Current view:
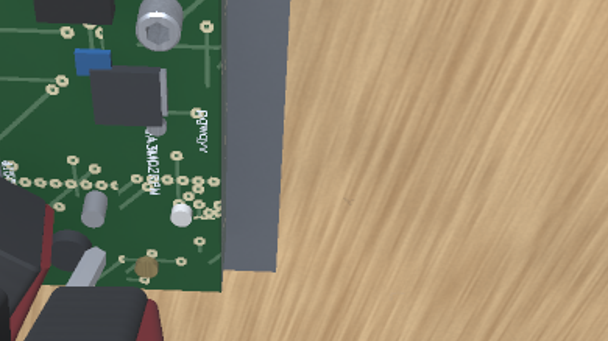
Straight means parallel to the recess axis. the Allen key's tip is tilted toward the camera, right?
no

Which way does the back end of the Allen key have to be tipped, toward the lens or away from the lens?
Away from the lens

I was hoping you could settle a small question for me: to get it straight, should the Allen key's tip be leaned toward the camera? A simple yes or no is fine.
Yes

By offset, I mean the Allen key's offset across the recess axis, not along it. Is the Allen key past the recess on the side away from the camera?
Yes

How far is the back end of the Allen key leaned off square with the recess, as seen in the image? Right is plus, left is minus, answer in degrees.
-7°

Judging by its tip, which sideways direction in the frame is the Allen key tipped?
Right

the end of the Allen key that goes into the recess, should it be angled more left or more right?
left

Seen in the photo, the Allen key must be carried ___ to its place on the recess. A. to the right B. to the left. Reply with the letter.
A
